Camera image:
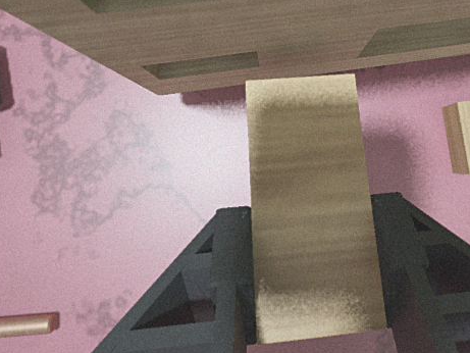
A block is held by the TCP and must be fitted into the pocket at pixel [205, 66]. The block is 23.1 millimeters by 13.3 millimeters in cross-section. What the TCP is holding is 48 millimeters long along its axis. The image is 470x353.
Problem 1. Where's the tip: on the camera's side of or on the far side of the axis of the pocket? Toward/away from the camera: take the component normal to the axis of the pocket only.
Camera's side

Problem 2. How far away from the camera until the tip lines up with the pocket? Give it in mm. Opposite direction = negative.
3.3

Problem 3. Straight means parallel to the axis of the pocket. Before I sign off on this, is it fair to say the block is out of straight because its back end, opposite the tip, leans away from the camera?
No

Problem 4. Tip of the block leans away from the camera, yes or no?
Yes

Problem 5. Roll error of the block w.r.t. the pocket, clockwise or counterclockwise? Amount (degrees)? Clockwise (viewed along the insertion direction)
Clockwise, 1 deg

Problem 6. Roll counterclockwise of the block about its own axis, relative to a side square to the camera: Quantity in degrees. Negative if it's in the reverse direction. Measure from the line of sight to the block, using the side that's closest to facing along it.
-4

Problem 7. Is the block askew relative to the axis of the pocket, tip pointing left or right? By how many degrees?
Right, 4 deg

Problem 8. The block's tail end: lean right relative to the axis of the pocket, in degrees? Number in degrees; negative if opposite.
-4

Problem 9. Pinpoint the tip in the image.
(299,85)

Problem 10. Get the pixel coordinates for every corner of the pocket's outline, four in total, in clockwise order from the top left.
(139,66), (256,51), (259,66), (159,79)

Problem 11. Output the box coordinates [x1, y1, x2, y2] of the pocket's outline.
[139, 51, 259, 79]

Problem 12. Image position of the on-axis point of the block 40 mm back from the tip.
(315,280)

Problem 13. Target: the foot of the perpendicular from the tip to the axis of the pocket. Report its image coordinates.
(208,99)

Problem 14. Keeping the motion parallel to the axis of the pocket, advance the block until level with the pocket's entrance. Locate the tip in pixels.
(294,52)
